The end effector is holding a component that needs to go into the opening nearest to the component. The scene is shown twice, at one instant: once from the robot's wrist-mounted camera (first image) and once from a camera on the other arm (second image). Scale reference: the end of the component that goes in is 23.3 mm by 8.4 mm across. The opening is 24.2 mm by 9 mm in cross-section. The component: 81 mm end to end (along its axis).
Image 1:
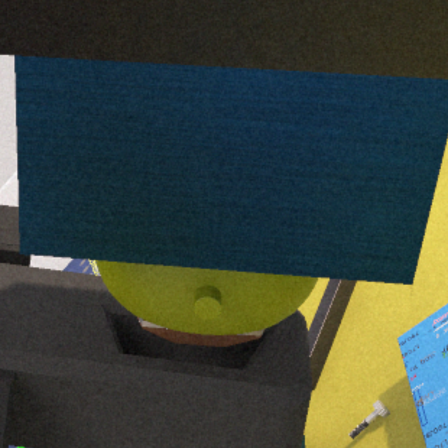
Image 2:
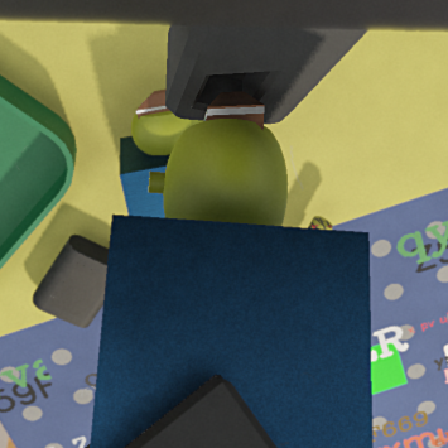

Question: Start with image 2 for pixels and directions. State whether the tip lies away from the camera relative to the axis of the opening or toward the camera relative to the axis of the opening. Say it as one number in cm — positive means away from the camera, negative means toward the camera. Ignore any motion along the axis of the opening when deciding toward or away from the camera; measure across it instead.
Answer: 0.19
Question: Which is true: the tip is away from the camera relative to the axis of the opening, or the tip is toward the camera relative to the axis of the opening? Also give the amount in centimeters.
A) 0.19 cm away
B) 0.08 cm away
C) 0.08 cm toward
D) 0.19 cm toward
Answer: A
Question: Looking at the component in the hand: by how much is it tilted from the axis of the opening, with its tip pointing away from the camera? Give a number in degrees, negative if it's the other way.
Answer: 1
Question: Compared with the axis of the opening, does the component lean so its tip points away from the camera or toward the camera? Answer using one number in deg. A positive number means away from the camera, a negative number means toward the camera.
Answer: 1
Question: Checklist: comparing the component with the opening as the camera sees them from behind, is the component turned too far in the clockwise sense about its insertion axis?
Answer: No
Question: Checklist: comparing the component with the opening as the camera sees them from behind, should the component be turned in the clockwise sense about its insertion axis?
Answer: Yes
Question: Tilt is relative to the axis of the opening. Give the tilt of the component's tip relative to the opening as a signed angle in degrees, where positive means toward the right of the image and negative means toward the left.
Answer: +2°
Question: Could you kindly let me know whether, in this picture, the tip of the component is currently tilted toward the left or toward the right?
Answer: The tip is tilted toward the right.
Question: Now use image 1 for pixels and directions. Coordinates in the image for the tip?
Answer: (199, 336)
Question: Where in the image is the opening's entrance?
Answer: (185, 336)
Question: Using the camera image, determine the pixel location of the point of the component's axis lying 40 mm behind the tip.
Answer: (223, 86)
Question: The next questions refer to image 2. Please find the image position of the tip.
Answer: (228, 99)
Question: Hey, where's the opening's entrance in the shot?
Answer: (230, 95)
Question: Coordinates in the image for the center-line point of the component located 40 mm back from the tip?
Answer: (217, 345)
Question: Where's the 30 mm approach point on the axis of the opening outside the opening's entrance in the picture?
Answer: (228, 277)
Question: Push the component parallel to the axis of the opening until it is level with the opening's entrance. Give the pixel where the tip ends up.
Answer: (228, 98)
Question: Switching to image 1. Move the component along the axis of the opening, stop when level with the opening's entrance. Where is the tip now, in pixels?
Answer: (199, 338)
